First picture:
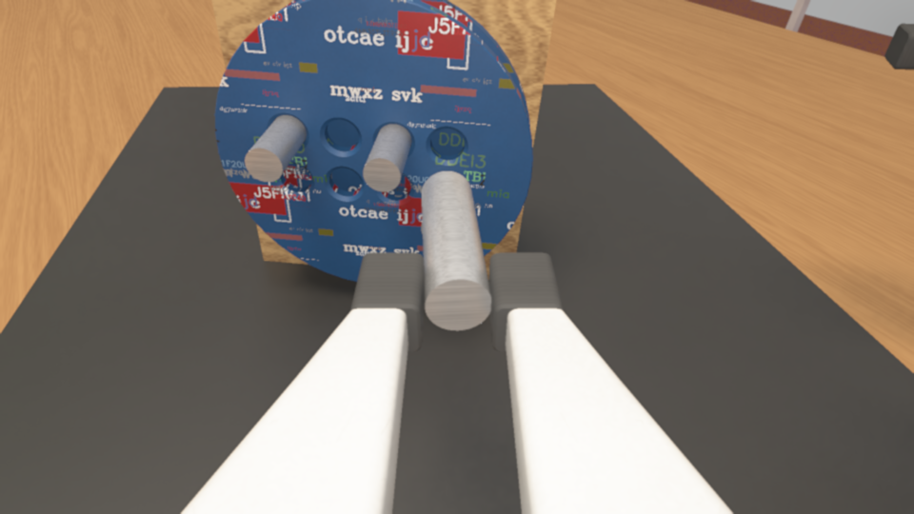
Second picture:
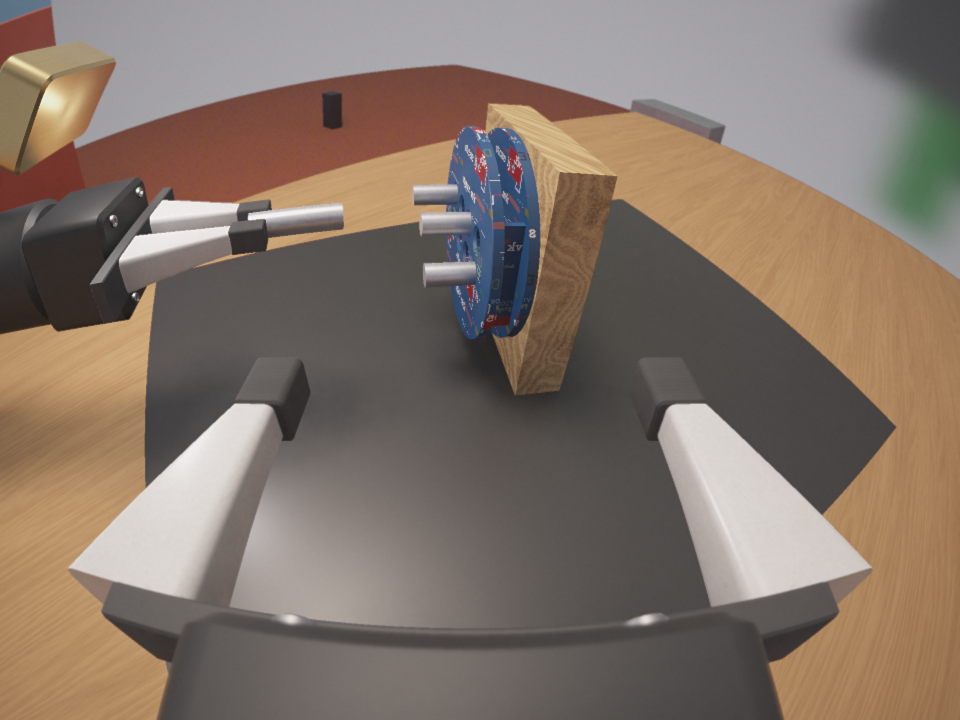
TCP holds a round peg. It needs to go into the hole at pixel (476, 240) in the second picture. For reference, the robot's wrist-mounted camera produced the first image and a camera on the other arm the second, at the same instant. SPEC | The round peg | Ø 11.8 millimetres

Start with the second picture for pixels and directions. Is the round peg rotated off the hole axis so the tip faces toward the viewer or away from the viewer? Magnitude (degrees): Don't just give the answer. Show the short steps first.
If it were straight, the round peg would be seen about 92° from end-on
It's seen about 85° from end-on
Its rear end leans 92 - 85 = 7° toward the viewer, so its tip points away from the viewer
=> away, 7°
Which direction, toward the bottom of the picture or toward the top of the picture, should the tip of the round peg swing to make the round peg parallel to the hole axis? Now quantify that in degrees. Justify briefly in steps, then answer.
Tip at (342, 216)
30 mm back along its center line: (273, 223)
If it were straight, that would be at (274, 221)
The difference has a component of 2.3 px toward the bottom of the picture
At about 2.29 px/mm, that's 2.3 / 2.29 = 1.0 mm
Its rear end leans asin(1.0 / 30) = 2° that way, so its tip points toward the top of the picture
=> down, 2°
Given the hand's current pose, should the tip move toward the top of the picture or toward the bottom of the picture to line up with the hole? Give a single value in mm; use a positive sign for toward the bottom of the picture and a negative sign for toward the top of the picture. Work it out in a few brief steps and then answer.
Tip at (342, 216), hole at (476, 240)
Gap along the axis ≈ 62.1 mm
Pushed straight in, it lands at (481, 211)
Its miss has a component of 29.6 px toward the top of the picture
Scale that way ≈ 2.13 px/mm
Offset = 29.6 / 2.13 = 13.9 mm
=> 13.9
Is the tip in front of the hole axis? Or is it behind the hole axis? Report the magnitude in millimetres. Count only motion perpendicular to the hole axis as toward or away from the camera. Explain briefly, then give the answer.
The second picture: tip at (342, 216), hole at (476, 240)
The first picture: tip at (446, 193), hole at (447, 146)
Let g be the gap along the axis, d the offset away from the second picture's camera, and s the offset downward in the second picture
s ≈ -13.9 mm
In the second picture it looks 57.7 mm out along the axis: 0.97 g + 0.23 d + 0.01 s = 57.7
In the first picture it looks 1.8 mm across the axis (right is positive): -0.83 d + 0.55 s = 1.8
Solving: g = 62.3 mm, d = -11.4 mm
=> in front, 11.4 mm
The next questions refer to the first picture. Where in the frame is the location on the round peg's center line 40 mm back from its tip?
(458, 304)
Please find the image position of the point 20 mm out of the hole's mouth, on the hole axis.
(442, 173)
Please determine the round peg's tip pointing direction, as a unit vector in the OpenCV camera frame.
[-0.07, -0.58, 0.81]
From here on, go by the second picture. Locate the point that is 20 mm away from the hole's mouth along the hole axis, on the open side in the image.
(434, 241)
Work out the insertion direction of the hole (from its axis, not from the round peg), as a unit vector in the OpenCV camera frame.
[0.98, -0.08, 0.21]
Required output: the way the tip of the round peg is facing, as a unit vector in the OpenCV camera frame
[0.94, -0.14, 0.31]
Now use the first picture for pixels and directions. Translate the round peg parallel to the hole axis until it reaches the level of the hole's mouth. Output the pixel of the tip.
(461, 98)
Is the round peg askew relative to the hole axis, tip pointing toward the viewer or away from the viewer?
away
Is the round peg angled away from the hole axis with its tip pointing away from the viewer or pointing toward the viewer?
away
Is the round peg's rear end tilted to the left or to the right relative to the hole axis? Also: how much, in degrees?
right, 7°
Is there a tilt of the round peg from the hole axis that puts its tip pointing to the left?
yes
